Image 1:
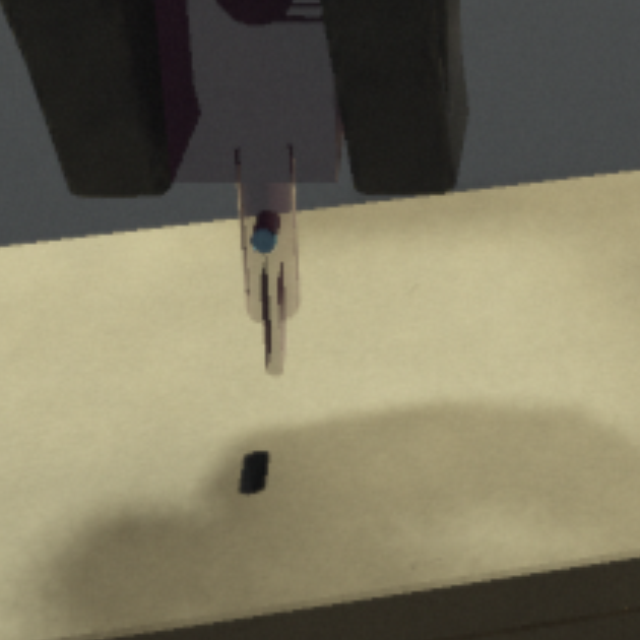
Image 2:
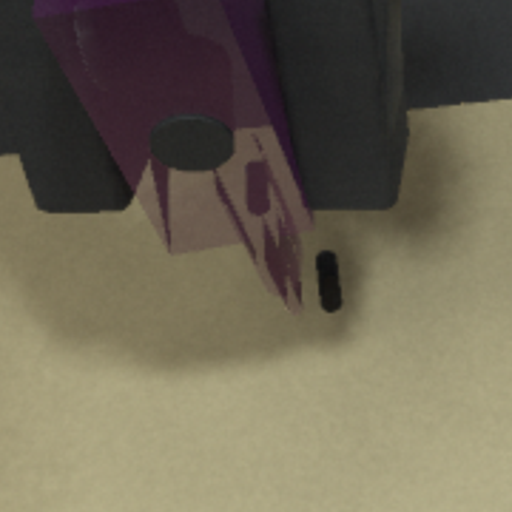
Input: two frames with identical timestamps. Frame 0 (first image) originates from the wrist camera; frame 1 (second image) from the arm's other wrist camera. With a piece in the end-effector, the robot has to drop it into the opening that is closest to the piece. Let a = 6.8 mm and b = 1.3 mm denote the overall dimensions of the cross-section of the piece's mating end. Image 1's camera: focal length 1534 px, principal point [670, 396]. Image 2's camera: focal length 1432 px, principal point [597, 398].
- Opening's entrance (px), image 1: [254, 472]
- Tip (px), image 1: [277, 359]
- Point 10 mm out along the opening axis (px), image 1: [230, 360]
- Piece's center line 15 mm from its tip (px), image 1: [266, 186]
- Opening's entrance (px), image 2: [328, 280]
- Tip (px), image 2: [294, 287]
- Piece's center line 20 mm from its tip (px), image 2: [231, 151]
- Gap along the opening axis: 7 mm
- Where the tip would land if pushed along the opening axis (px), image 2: [304, 328]
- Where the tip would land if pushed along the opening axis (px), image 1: [292, 438]

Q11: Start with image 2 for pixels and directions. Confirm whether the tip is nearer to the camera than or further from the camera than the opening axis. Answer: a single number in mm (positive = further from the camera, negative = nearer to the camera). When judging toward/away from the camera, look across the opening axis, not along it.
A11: -5

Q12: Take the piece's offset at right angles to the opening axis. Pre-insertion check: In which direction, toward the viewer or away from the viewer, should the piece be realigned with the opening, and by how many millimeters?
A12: Away from the viewer, 5 mm

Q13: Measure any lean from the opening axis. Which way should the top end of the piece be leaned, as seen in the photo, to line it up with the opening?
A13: Right

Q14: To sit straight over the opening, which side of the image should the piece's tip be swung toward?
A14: Left

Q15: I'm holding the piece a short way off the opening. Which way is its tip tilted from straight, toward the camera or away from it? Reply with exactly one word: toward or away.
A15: toward

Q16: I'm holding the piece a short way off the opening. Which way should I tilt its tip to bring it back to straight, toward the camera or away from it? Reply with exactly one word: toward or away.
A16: away

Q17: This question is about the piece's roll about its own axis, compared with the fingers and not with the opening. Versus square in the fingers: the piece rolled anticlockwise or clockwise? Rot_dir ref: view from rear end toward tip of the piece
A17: Anticlockwise

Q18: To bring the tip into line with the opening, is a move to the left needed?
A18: No

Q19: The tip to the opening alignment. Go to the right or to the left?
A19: Right

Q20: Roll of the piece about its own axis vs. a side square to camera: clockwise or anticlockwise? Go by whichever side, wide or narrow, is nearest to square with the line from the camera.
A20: Clockwise
